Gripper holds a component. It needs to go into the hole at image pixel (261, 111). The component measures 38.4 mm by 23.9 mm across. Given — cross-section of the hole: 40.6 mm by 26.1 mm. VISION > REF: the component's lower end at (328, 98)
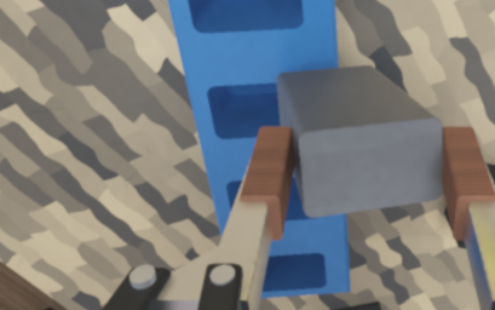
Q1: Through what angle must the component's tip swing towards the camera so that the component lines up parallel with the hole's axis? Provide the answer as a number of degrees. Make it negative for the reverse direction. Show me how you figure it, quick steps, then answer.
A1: Tip at (328, 98)
50 mm back along its center line: (355, 140)
If it were straight, that would be at (330, 186)
The difference has a component of 40.9 px nearer to the camera
At about 2.56 px/mm, that's 40.9 / 2.56 = 16.0 mm
Its tail end leans asin(16.0 / 50) = 19° that way, so its tip points further from the camera
Answer: 19
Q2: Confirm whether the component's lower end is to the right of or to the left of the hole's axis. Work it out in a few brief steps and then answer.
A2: Tip at (328, 98), hole at (261, 111)
Gap along the axis ≈ 7.8 mm
Pushed straight in, it lands at (327, 88)
Its miss has a component of 64.5 px to the right
Scale that way ≈ 2.49 px/mm
Offset = 64.5 / 2.49 = 25.9 mm
Answer: Right
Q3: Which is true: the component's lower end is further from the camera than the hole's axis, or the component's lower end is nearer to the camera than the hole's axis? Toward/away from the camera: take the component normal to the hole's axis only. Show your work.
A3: Tip at (328, 98), hole at (261, 111)
Gap along the axis ≈ 7.8 mm
Pushed straight in, it lands at (327, 88)
Its miss has a component of 27.4 px nearer to the camera
Scale that way ≈ 2.08 px/mm
Offset = 27.4 / 2.08 = 13.2 mm
Answer: Nearer
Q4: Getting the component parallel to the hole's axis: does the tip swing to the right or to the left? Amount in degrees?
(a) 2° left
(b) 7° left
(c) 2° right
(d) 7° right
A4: d
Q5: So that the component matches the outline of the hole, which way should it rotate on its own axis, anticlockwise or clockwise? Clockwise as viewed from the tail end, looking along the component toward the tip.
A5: Anticlockwise
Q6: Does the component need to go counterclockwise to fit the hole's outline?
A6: Yes
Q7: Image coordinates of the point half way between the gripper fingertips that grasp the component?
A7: (366, 146)
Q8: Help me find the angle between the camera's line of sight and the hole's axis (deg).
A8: 35°
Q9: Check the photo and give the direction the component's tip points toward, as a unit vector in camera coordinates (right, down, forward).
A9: [-0.22, -0.23, 0.95]
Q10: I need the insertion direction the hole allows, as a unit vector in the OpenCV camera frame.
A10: [-0.06, -0.53, 0.85]
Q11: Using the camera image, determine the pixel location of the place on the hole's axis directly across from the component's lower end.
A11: (259, 122)
